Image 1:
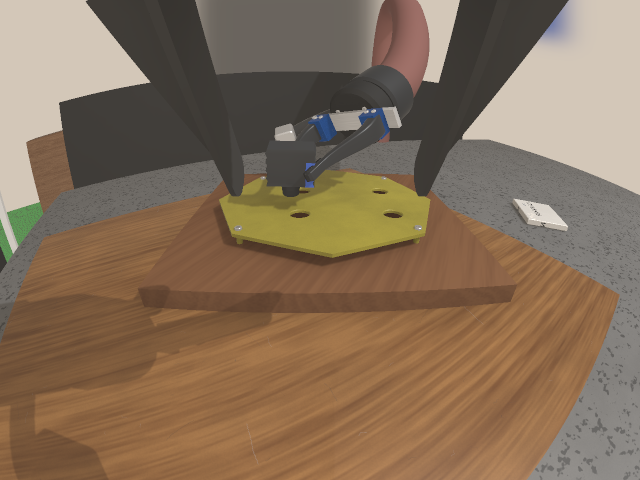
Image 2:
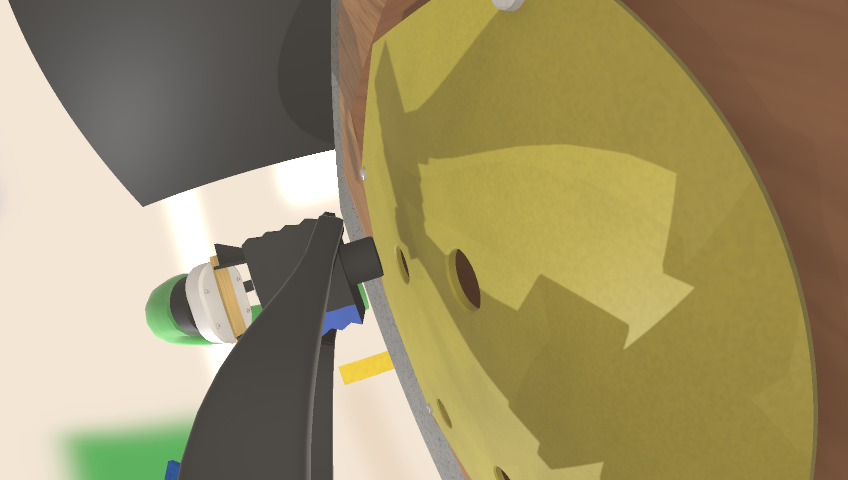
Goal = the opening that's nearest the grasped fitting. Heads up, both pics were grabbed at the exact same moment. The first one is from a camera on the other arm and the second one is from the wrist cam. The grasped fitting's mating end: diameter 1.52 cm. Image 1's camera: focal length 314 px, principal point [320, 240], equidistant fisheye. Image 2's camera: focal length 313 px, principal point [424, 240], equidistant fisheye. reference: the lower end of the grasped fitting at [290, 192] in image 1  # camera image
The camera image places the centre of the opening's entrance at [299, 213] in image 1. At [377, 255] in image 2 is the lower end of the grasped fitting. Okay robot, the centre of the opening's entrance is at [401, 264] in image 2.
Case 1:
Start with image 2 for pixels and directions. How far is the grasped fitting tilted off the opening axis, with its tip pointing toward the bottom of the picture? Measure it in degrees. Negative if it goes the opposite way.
-1
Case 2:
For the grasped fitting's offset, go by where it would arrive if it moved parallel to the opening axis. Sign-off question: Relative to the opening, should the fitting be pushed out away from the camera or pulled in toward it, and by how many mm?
Out away from the camera, 19 mm
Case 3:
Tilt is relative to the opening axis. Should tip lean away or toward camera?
away
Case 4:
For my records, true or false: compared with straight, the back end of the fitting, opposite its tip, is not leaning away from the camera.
False
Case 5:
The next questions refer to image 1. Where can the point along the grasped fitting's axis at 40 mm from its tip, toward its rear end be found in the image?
[291, 150]
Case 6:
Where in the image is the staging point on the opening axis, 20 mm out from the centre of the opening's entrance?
[299, 190]
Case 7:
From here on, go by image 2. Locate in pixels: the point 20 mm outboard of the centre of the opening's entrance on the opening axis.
[356, 277]
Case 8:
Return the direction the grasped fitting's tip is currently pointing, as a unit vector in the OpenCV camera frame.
[0.95, -0.29, 0.10]
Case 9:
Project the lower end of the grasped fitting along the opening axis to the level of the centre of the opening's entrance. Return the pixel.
[408, 246]
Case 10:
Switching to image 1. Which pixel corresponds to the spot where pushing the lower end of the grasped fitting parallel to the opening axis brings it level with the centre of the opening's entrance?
[291, 205]
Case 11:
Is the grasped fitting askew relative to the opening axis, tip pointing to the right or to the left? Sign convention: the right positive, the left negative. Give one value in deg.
-2
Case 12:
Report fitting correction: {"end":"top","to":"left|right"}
{"end":"top","to":"left"}
